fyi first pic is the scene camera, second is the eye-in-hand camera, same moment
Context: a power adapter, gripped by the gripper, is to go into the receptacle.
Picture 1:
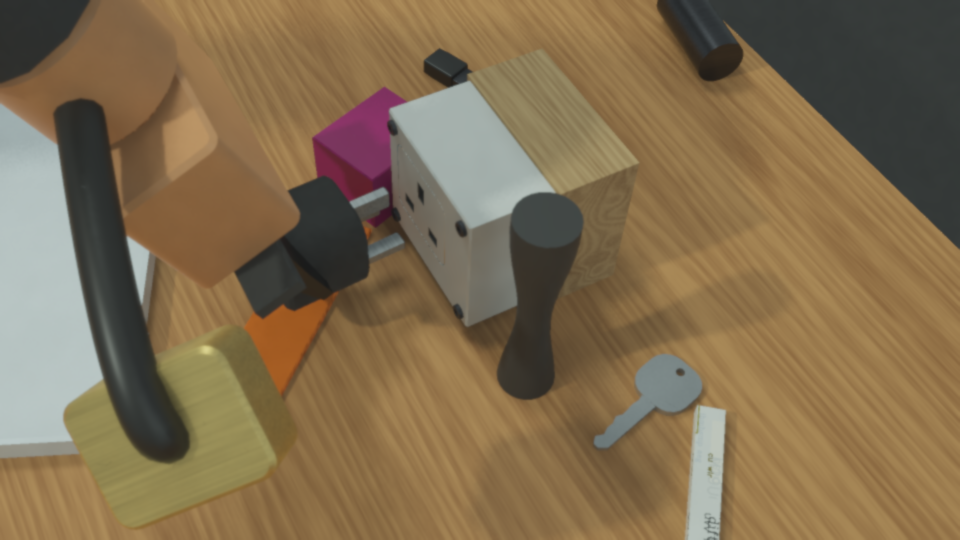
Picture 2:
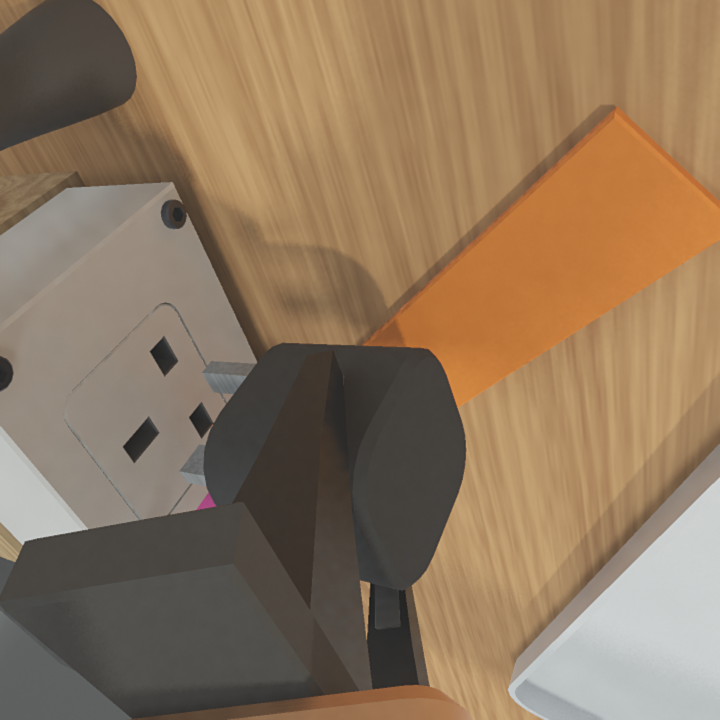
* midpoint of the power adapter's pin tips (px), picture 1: (387, 208)
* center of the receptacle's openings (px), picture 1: (420, 205)
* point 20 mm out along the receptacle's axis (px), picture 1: (378, 222)
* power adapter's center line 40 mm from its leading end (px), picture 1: (301, 246)
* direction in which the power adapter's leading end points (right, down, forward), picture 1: [0.85, -0.40, 0.35]
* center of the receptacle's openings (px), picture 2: (160, 416)
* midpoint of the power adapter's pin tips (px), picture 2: (209, 438)
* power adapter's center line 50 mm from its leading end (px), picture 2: (399, 464)
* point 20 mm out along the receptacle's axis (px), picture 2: (225, 427)
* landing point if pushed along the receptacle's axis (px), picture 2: (168, 430)
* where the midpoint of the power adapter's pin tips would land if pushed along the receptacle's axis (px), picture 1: (416, 197)

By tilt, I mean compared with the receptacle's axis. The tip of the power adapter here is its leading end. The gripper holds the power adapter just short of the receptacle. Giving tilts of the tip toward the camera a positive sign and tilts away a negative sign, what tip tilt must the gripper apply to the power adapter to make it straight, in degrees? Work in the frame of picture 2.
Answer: +3°

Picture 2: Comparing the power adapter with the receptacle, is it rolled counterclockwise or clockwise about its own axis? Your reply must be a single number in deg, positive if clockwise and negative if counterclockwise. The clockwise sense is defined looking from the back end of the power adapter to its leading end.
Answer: -1

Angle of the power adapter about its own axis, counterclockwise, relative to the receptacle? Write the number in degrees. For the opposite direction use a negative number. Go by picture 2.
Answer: +1

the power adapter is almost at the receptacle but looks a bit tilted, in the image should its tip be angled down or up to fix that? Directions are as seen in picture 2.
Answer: its tip should be angled up.

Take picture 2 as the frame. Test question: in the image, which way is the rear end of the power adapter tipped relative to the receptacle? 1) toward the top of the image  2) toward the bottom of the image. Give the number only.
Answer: 1

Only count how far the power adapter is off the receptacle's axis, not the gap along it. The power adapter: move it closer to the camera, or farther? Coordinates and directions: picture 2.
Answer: Closer
